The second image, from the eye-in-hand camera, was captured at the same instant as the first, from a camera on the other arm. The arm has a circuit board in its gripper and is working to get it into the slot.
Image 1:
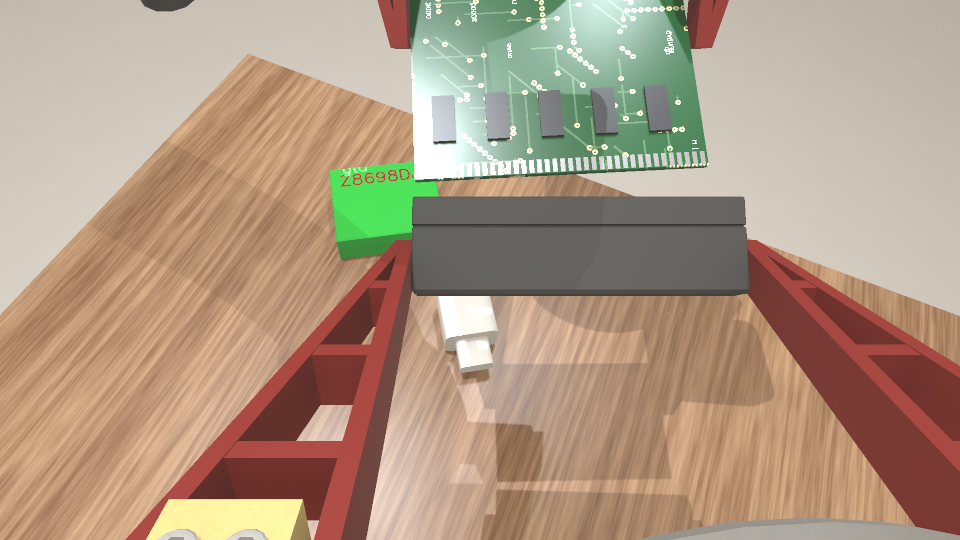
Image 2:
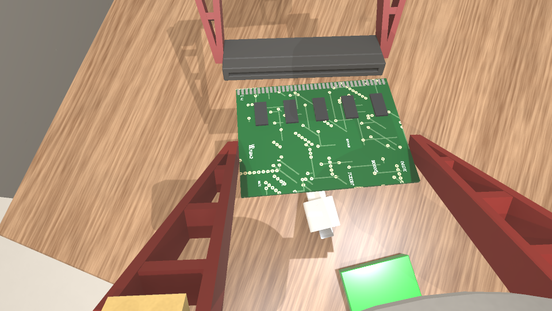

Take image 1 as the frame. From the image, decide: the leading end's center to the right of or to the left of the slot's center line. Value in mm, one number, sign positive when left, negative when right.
+3.5
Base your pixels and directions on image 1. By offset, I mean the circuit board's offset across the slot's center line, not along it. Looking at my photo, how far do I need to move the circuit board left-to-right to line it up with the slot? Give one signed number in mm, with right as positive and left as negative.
+3.5 mm
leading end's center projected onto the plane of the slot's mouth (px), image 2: [310, 74]
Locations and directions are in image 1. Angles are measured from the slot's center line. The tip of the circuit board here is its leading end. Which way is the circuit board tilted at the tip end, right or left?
Right
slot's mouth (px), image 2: [303, 72]
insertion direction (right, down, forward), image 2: [-0.04, -0.82, 0.58]
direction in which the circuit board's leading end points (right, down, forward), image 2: [-0.09, -0.87, 0.49]
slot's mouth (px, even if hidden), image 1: [576, 200]
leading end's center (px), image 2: [311, 84]
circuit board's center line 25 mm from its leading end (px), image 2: [319, 125]
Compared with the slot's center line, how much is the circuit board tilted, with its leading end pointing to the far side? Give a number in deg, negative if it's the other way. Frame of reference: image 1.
-5
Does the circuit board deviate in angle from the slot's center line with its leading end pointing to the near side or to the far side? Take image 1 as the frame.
near side
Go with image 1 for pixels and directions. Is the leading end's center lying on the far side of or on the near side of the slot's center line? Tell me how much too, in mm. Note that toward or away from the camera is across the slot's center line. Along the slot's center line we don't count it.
1.0 mm to the far side
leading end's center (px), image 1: [561, 174]
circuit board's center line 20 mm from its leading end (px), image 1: [555, 103]
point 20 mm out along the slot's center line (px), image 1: [574, 123]
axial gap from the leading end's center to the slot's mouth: 7.2 mm
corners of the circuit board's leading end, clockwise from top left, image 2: [239, 88], [383, 78], [382, 80], [239, 90]
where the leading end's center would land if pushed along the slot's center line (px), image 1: [562, 201]
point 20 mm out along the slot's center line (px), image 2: [307, 101]
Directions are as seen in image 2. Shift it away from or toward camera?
Toward
